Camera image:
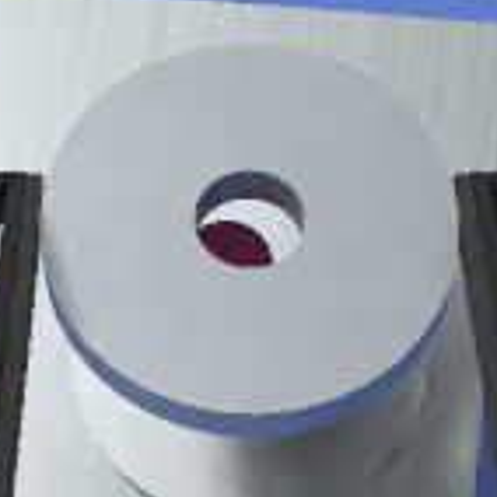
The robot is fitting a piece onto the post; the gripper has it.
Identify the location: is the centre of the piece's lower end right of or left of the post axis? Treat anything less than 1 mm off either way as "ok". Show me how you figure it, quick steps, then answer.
Bottom at (248, 246), post at (223, 262)
Gap along the axis ≈ 3.5 mm
Pushed straight on, it lands at (252, 259)
Its miss has a component of 28.5 px right
Scale that way ≈ 10.69 px/mm
Offset = 28.5 / 10.69 = 2.7 mm
Answer: right

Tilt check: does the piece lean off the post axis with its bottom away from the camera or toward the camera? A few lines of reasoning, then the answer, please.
Bottom at (248, 246)
10 mm back along its center line: (250, 193)
If it were straight, that would be at (237, 208)
The difference has a component of 10.5 px away from the camera
At about 10.6 px/mm, that's 10.5 / 10.6 = 1.0 mm
Its top leans asin(1.0 / 10) = 6° that way, so its bottom points toward the camera
Answer: toward
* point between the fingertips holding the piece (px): (247, 189)
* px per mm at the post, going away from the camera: 10.1
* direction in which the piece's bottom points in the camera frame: [0.00, 0.53, 0.85]
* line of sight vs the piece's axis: 28 degrees
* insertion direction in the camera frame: [0.12, 0.41, 0.90]
